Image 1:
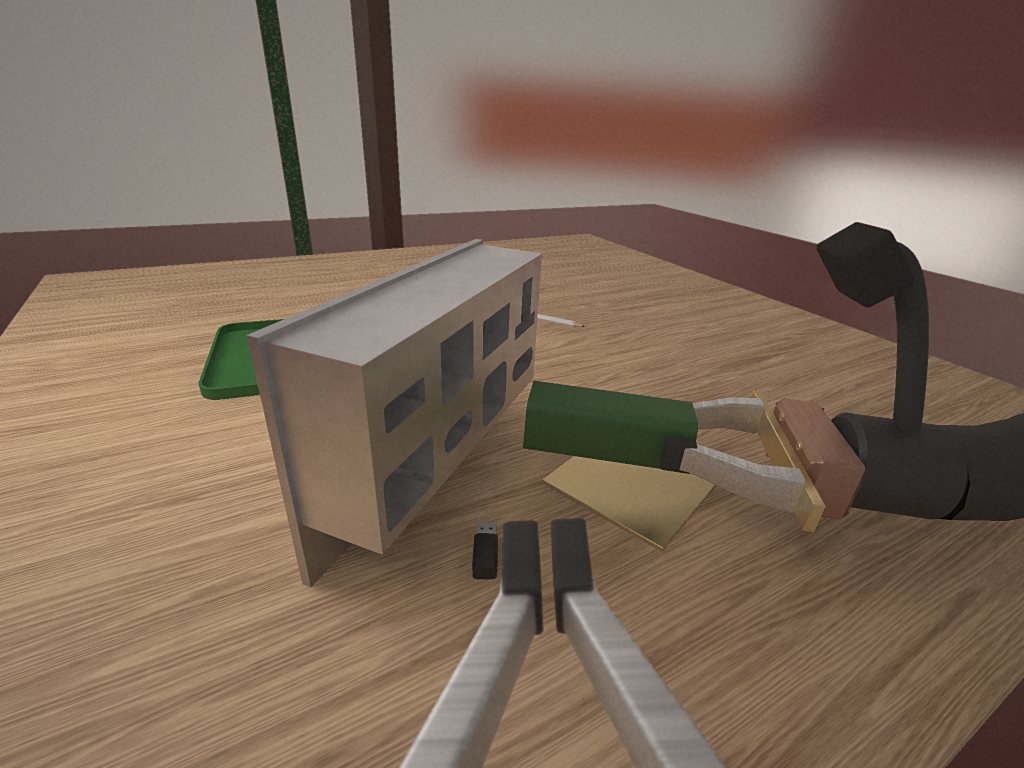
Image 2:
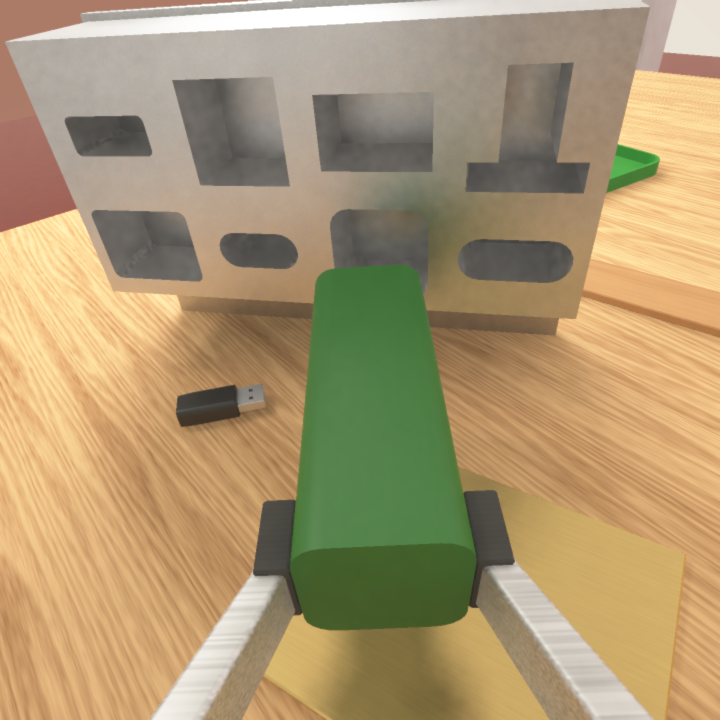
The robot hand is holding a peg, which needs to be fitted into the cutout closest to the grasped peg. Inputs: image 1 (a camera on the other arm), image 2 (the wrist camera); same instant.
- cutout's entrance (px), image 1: (494, 393)
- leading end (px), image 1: (528, 413)
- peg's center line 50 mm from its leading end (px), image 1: (604, 424)
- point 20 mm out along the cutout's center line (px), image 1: (522, 400)
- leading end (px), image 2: (369, 311)
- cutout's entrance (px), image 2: (379, 256)
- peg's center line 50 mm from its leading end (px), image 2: (374, 410)
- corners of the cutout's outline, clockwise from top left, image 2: (327, 208), (429, 210), (427, 299), (337, 294)
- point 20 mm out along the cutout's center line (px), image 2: (369, 282)
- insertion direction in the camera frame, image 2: [0.21, -0.63, 0.75]
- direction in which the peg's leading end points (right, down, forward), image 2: [-0.02, -0.65, 0.76]
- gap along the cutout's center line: 24.5 mm
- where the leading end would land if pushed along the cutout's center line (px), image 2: (381, 276)
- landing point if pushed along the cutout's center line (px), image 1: (494, 405)
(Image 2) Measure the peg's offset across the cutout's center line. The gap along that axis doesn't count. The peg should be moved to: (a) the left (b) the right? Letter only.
a
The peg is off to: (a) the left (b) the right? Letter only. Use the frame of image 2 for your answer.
b
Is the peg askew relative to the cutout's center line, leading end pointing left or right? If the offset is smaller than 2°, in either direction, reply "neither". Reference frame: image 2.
left
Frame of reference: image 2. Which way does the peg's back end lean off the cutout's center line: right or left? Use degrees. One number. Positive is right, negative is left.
13
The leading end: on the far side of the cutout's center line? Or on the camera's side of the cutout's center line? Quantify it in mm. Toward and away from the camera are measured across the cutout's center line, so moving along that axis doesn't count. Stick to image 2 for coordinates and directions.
far side, 8.5 mm
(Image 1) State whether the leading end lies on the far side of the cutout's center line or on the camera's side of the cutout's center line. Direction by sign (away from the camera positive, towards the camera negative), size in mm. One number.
5.0
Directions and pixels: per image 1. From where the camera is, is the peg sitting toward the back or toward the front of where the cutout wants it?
back
